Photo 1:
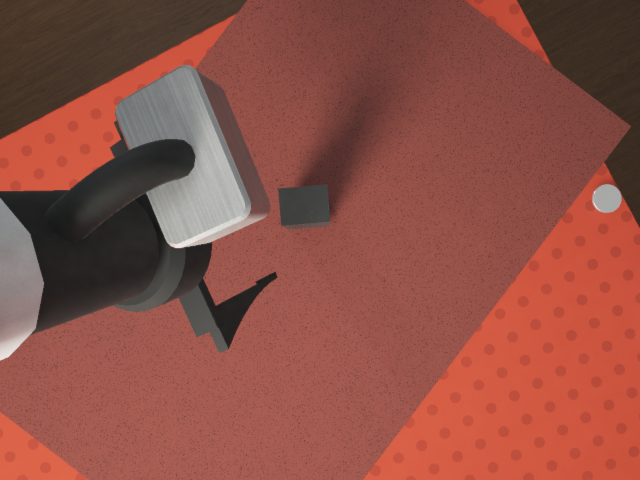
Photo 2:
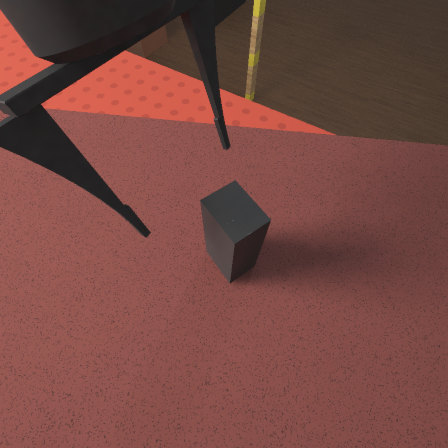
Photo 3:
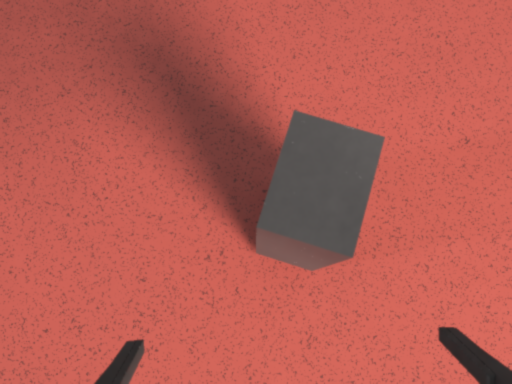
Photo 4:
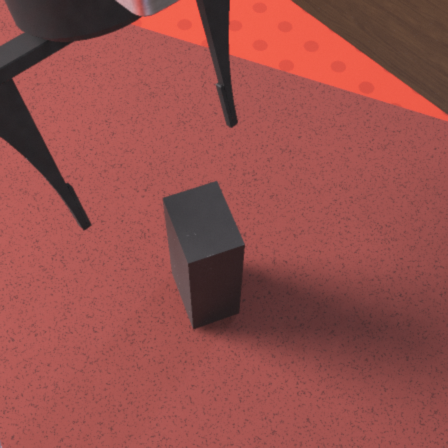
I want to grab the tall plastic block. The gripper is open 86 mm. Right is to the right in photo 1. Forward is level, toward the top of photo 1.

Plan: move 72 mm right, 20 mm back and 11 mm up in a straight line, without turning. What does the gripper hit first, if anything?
The tall plastic block
